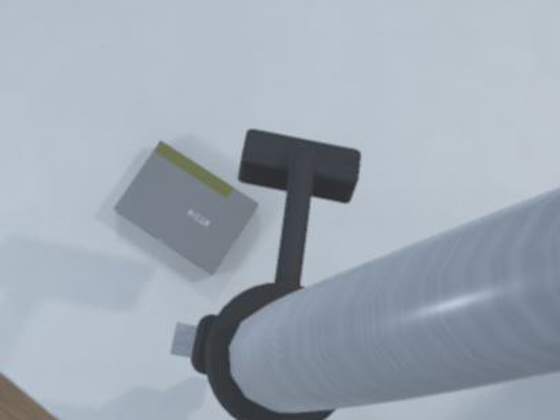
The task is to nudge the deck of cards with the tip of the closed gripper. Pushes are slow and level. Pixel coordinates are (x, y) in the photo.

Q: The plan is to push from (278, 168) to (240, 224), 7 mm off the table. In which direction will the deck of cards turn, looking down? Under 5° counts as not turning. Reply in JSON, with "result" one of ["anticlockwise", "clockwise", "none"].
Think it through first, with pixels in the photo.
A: In the photo, it goes mostly down.
The center of mass is at (186, 207).
The push's line passes right of the center of mass.
Pushing down, right of the center of mass, turns it clockwise.
Answer: {"result": "clockwise"}
